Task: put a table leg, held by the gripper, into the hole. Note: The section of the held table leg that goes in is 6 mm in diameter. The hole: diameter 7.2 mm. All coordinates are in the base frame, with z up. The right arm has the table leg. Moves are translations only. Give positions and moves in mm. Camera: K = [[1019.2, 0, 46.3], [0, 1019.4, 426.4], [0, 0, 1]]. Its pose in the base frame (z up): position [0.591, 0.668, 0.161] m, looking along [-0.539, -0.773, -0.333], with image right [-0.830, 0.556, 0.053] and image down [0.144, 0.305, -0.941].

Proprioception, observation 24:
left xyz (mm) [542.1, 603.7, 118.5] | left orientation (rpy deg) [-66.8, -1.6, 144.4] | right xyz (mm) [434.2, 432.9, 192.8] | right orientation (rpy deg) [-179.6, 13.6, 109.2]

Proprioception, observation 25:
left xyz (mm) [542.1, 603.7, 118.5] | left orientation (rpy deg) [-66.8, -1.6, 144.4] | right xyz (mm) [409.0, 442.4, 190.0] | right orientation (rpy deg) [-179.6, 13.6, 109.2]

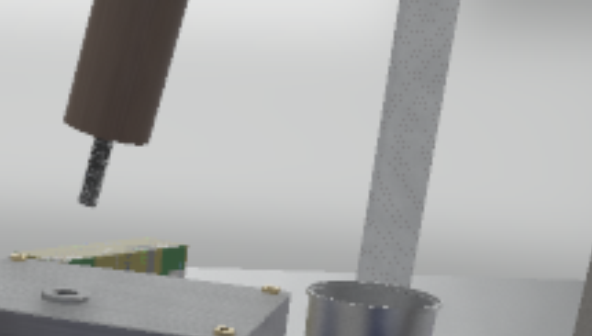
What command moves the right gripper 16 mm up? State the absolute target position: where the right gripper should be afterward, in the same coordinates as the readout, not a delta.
[409.0, 442.4, 206.0]

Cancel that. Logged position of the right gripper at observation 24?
[434.2, 432.9, 192.8]
